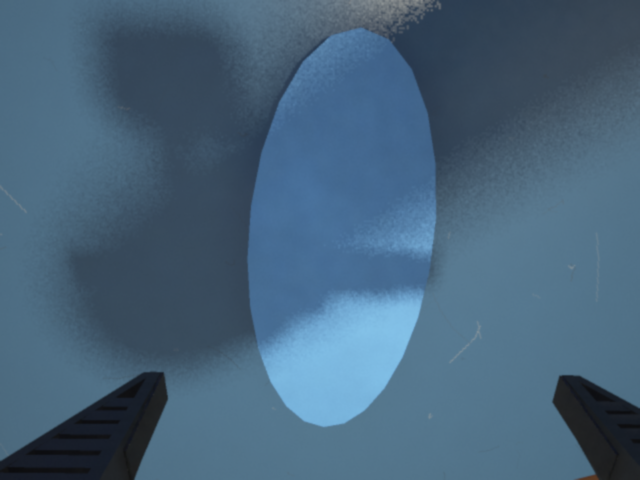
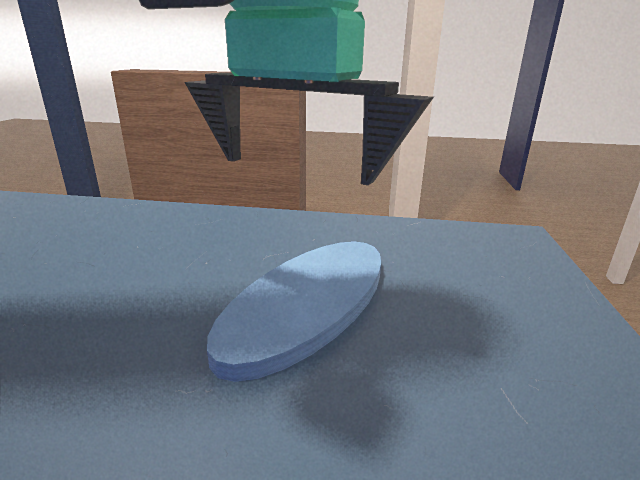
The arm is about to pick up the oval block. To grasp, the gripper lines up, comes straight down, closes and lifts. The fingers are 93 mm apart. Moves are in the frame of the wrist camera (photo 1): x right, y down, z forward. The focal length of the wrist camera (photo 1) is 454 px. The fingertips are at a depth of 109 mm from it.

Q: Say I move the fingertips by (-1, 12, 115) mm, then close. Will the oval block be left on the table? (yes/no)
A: no
